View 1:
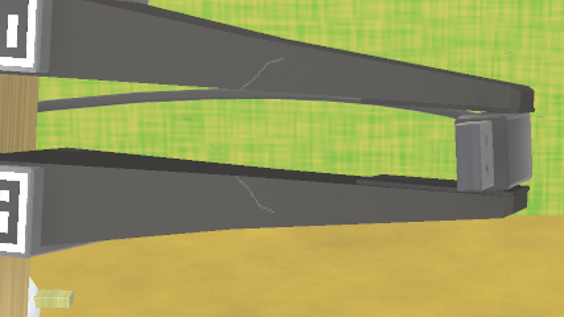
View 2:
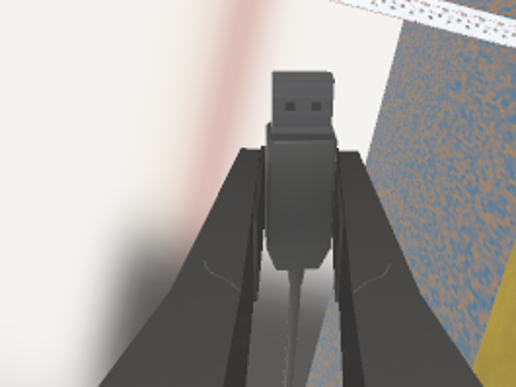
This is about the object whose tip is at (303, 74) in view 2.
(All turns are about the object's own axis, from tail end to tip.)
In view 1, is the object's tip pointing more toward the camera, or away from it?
Toward

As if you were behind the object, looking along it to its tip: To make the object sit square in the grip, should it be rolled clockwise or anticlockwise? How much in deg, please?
6° anticlockwise

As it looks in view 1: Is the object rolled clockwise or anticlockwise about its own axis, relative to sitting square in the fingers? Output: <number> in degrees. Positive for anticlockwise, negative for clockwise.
6

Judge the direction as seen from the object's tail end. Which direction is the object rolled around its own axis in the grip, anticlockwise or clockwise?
Clockwise
